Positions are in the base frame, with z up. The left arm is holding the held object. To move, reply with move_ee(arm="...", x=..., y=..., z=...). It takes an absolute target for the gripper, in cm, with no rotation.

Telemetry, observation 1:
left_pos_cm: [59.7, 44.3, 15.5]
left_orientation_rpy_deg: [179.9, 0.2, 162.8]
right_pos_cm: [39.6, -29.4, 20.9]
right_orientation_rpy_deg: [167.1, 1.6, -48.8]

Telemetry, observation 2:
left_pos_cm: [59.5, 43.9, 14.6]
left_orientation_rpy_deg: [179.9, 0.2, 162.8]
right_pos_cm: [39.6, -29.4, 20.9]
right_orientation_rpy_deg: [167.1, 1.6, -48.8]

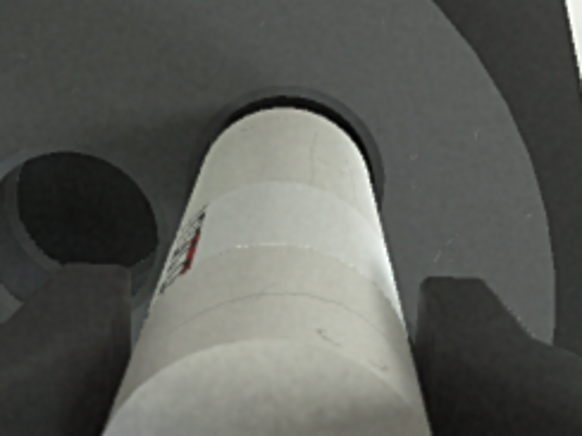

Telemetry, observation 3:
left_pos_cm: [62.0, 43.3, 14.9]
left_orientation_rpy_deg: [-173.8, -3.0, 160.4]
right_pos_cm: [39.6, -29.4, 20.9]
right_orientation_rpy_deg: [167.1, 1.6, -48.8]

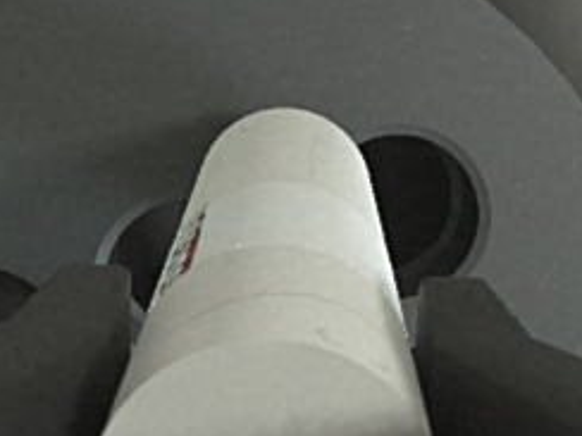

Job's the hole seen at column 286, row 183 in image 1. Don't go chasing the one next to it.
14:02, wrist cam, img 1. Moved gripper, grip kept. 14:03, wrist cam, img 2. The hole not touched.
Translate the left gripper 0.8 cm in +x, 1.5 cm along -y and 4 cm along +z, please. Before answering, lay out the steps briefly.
Now at [62.0, 43.3, 14.9]
Move by [0.8, -1.5, 4.0]
x: 62.0 + 0.8 = 62.8
y: 43.3 - 1.5 = 41.8
z: 14.9 + 4.0 = 18.9
=> move_ee(arm="left", x=62.8, y=41.8, z=18.9)
